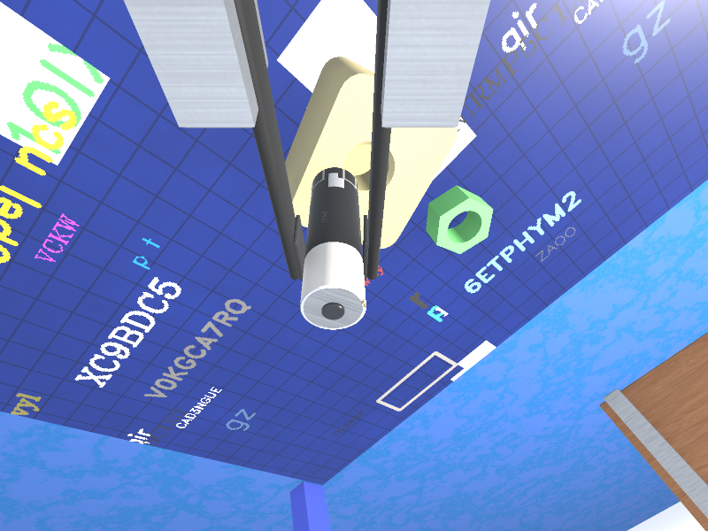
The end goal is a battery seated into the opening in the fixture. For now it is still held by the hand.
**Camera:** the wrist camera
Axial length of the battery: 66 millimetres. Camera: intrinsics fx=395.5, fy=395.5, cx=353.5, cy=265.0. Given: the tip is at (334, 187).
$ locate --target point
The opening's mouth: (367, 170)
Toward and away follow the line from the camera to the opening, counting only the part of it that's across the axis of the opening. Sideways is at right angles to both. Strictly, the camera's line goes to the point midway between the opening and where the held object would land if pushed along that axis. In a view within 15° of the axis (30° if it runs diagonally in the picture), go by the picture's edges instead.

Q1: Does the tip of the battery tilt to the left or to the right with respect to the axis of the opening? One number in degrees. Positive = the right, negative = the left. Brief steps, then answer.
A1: Tip at (334, 187)
50 mm back along its center line: (333, 272)
If it were straight, that would be at (366, 256)
The difference has a component of 36.9 px to the left
At about 3.29 px/mm, that's 36.9 / 3.29 = 11.2 mm
Its rear end leans asin(11.2 / 50) = 13° that way, so its tip points to the right
So: 13
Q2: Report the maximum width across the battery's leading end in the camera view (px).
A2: 46 px
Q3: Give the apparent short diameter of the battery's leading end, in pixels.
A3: 40 px
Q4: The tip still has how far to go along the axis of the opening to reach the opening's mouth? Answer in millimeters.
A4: 7.6 mm
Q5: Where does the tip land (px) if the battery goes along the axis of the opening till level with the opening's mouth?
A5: (331, 180)
